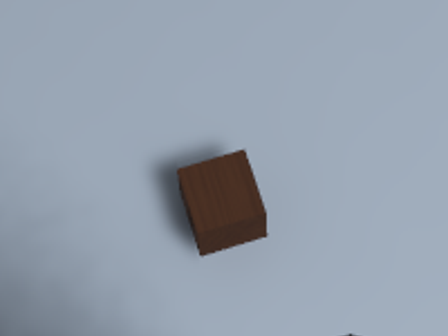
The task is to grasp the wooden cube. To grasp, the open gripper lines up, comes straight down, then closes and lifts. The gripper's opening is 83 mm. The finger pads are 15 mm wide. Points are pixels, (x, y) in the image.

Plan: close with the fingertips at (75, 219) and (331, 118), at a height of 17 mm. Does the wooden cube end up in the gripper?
Yes.
